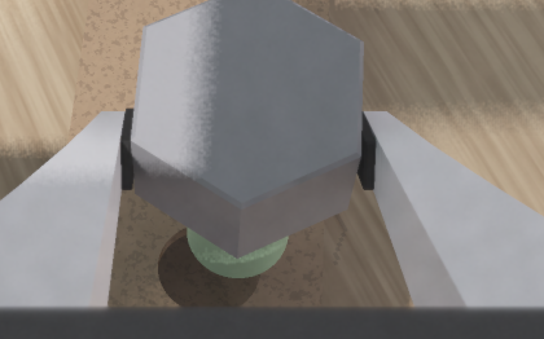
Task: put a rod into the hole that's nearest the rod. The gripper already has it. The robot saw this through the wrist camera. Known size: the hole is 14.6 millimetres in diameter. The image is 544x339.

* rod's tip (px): [237, 230]
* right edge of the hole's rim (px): [259, 275]
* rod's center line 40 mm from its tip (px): [249, 94]
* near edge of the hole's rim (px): [202, 313]
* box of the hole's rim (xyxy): [157, 223, 259, 314]
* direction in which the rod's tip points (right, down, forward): [0.00, 0.46, 0.89]
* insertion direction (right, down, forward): [-0.05, 0.56, 0.82]
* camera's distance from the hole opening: 20.1 cm
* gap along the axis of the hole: 7 mm
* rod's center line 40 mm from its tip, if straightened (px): [264, 58]
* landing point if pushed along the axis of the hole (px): [233, 256]
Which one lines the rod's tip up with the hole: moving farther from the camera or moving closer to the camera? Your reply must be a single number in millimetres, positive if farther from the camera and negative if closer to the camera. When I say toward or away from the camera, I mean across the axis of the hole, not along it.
-2
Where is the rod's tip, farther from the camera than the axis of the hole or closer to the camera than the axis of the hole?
farther
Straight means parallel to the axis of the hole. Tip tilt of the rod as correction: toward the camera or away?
As correction, the tip should be tilted 7° toward the camera.
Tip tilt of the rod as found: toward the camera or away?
As found, the tip is tilted 7° away from the camera.
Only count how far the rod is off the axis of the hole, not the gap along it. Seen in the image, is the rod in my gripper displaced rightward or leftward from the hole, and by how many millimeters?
Rightward, 3 mm
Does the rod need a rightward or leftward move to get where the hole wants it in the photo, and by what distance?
Leftward, 3 mm
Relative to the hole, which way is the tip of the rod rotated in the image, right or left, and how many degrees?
Right, 2 degrees
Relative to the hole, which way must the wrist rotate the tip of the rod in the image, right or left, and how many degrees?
Left, 2 degrees
